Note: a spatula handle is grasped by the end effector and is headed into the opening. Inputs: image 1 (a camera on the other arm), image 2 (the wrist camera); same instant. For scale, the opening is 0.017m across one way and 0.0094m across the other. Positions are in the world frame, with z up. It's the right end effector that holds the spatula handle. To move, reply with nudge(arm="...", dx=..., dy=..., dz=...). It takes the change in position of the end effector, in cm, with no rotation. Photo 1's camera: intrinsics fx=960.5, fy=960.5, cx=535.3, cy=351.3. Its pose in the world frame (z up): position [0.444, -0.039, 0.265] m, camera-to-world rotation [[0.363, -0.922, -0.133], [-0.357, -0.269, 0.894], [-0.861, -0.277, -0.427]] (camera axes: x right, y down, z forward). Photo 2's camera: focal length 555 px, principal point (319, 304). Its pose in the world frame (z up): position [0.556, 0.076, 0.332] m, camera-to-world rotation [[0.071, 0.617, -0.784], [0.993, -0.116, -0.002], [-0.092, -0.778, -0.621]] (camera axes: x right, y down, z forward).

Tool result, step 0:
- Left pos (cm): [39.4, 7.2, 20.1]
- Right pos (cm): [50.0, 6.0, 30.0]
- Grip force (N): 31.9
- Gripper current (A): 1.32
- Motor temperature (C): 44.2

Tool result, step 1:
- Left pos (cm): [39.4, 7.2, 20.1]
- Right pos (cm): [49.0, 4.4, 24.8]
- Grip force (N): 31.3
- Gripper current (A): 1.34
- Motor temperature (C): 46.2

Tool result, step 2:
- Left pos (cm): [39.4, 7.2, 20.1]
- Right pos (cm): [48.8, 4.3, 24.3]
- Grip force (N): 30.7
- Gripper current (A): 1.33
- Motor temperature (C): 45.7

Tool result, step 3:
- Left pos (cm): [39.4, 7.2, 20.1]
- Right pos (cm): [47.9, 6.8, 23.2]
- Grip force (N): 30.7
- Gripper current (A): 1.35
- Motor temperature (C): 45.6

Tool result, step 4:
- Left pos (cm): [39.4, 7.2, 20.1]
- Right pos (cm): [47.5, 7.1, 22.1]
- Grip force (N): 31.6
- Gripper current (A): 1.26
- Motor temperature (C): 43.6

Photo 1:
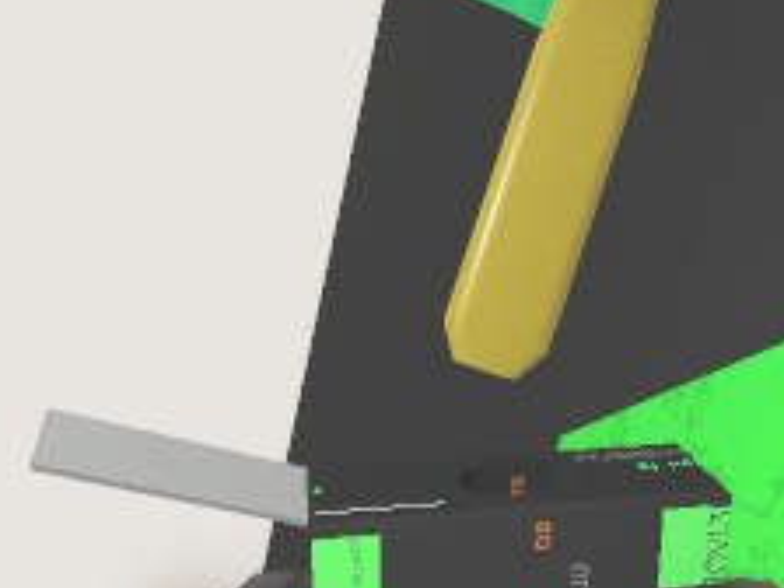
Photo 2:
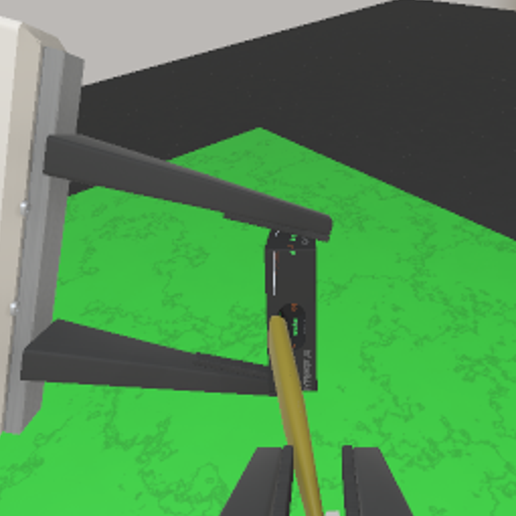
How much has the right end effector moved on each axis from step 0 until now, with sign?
[-2.5, 1.1, -7.9]
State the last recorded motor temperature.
43.6 C
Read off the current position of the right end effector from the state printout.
[47.5, 7.1, 22.1]
